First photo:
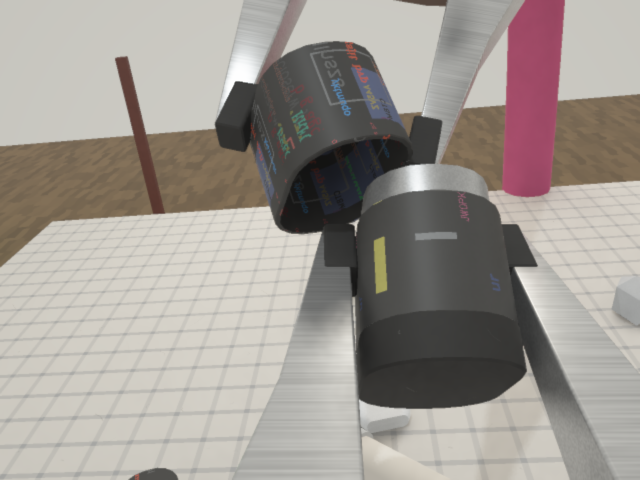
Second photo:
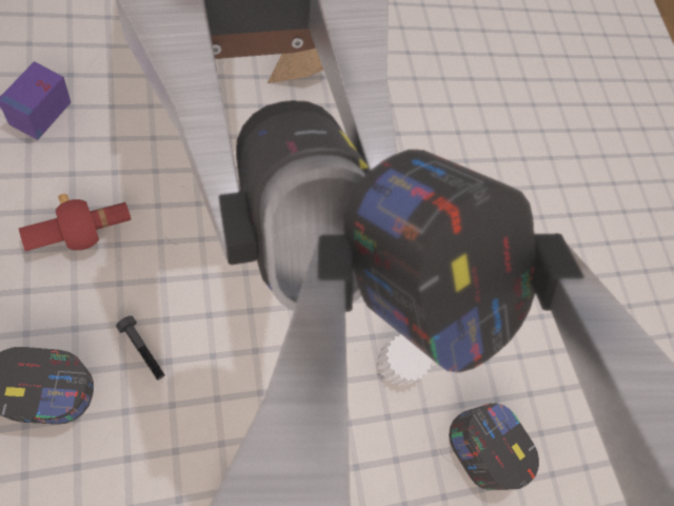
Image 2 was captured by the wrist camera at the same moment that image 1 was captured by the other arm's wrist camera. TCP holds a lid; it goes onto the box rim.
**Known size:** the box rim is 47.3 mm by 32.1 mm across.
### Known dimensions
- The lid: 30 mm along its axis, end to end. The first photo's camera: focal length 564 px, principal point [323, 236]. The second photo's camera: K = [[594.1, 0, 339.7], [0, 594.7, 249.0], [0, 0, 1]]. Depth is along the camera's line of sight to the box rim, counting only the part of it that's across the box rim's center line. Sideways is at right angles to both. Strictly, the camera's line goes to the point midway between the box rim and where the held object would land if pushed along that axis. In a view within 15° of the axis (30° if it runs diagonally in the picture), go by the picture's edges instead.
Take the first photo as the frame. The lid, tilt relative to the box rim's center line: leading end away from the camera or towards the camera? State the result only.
away
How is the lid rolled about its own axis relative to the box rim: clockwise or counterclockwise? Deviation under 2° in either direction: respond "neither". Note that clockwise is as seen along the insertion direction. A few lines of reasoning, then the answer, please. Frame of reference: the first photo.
Across its leading end, its midline runs from [281, 200] to [397, 182]
Matched to the box rim, that would run from [280, 208] to [401, 174]
So it's rolled about 14° counterclockwise
=> counterclockwise
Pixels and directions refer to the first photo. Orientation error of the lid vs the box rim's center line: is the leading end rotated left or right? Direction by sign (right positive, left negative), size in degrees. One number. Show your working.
Leading end at [341, 191]
30 mm back along its center line: [309, 105]
If it were straight, that would be at [340, 106]
The difference has a component of 29.2 px left
At about 3.32 px/mm, that's 29.2 / 3.32 = 8.8 mm
Its back end leans asin(8.8 / 30) = 17° that way, so its leading end points right
=> 17
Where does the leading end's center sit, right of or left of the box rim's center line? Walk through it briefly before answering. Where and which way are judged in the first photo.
Leading end at [341, 191], box rim at [419, 213]
Gap along the axis ≈ 5.6 mm
Pushed straight on, it lands at [341, 208]
Its miss has a component of 77.0 px left
Scale that way ≈ 3.65 px/mm
Offset = 77.0 / 3.65 = 21.1 mm
=> left
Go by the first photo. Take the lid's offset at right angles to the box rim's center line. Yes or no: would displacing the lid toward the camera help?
No
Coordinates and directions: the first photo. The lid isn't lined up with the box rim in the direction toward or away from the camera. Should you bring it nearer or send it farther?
Farther
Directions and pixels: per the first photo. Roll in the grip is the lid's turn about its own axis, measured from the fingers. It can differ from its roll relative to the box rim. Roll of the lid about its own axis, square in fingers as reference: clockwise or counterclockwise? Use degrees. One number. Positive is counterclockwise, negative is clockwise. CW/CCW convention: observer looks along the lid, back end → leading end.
16
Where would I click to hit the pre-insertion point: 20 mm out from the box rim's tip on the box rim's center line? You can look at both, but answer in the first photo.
[413, 154]
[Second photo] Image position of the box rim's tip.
[324, 246]
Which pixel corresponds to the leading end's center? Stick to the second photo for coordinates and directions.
[404, 237]
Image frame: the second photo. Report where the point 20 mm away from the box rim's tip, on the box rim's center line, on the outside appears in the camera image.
[342, 287]
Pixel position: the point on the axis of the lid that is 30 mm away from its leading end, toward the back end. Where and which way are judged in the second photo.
[481, 284]
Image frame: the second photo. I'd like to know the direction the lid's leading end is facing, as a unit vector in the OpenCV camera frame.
[-0.54, -0.39, 0.75]
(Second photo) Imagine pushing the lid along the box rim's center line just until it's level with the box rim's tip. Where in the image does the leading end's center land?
[397, 227]
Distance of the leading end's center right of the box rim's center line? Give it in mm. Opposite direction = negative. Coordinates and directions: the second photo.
20.6
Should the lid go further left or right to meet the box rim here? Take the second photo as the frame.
left
